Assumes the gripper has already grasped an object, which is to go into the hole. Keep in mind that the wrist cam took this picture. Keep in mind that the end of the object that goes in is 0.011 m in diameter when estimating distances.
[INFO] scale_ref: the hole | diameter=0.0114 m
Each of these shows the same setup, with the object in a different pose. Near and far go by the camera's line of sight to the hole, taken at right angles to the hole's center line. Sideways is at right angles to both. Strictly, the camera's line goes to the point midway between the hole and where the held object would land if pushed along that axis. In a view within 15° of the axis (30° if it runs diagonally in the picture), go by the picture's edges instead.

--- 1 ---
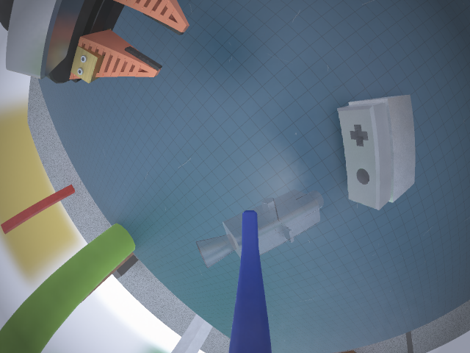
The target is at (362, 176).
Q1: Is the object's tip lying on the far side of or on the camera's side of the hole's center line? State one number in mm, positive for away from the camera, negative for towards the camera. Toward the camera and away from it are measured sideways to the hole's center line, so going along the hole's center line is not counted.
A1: 1
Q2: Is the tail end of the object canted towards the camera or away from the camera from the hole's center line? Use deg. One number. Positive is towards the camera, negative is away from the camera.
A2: 0.0
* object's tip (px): (317, 198)

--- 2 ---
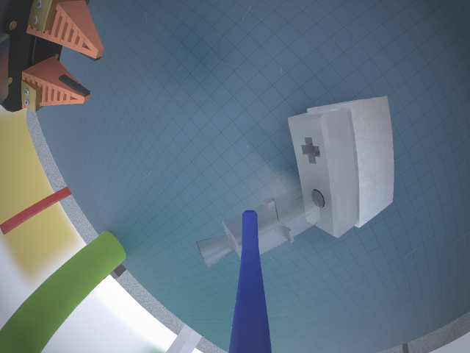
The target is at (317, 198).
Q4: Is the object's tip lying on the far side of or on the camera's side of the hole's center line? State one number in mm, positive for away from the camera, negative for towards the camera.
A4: 0
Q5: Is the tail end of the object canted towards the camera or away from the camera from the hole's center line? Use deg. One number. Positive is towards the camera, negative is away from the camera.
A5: 0.0
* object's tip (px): (317, 198)

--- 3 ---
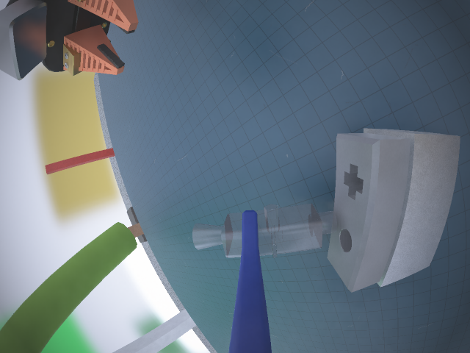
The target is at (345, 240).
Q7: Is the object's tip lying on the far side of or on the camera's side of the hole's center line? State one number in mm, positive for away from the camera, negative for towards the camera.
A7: 6
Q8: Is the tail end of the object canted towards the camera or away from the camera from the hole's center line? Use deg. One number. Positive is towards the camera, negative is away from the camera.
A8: -10.1
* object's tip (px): (333, 221)

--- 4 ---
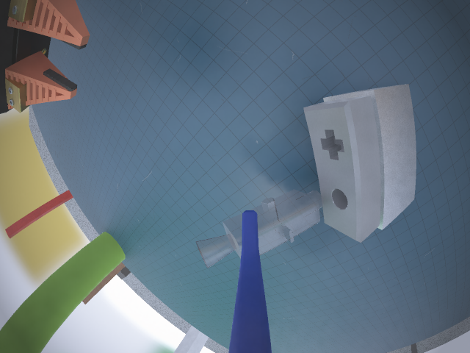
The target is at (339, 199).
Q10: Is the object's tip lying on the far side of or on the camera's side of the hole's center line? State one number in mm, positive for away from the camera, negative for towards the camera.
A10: 16
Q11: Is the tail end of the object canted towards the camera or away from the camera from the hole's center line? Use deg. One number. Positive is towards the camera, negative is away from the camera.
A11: 2.1
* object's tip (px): (317, 198)

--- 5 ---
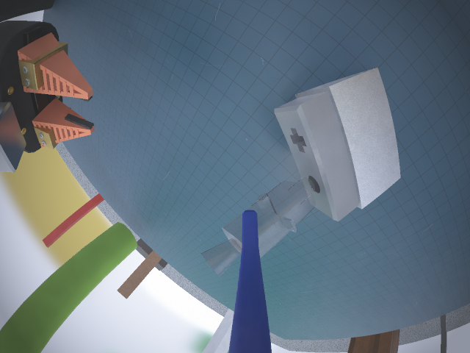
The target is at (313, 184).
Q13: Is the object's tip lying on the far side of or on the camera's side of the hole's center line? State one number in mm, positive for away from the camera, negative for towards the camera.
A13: 1
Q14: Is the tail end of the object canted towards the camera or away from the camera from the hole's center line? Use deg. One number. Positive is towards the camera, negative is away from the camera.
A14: 15.9
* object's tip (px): (307, 184)

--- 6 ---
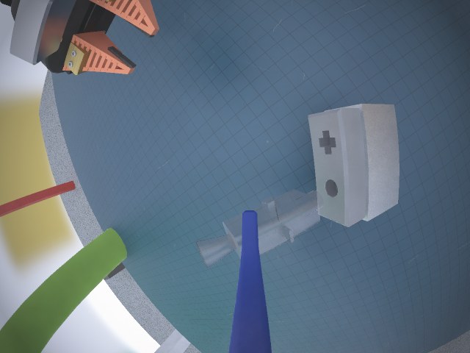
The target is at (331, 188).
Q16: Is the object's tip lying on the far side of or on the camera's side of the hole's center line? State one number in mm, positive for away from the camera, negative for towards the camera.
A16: -2
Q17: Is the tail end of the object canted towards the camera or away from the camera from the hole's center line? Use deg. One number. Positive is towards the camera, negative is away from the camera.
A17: -2.4
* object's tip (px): (317, 198)

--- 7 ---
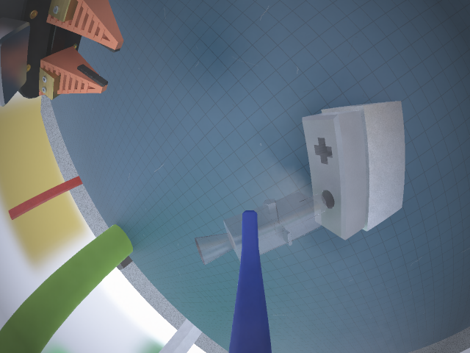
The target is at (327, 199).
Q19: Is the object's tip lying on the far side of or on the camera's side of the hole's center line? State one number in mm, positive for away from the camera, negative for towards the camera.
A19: 0
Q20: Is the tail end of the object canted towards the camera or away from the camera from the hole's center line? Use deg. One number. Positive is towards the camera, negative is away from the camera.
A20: -0.4
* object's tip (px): (320, 202)

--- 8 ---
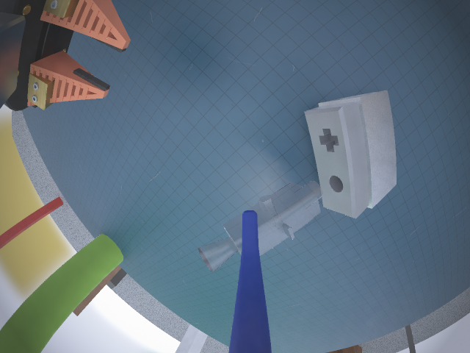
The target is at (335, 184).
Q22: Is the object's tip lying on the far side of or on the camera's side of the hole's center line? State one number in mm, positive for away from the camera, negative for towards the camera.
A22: -5
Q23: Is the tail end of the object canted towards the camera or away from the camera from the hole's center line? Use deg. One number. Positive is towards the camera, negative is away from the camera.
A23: -7.4
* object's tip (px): (316, 188)
